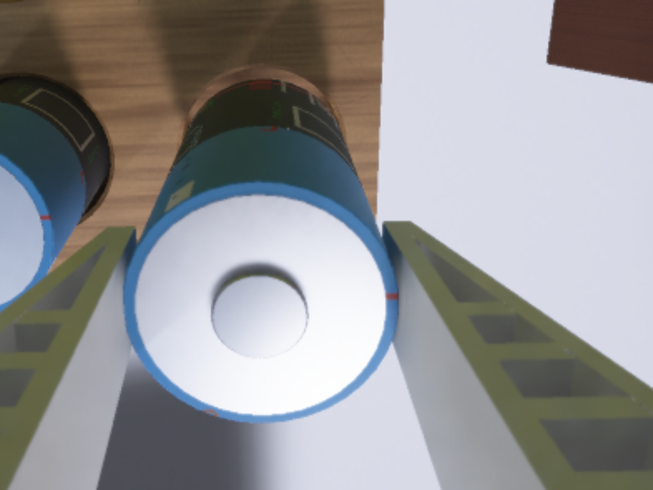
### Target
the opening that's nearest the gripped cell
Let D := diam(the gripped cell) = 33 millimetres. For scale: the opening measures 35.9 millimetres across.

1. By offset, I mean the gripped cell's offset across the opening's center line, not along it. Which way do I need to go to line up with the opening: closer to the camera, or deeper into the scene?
Deeper into the scene.

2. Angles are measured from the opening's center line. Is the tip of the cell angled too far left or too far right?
Too far right

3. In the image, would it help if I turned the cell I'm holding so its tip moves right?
No
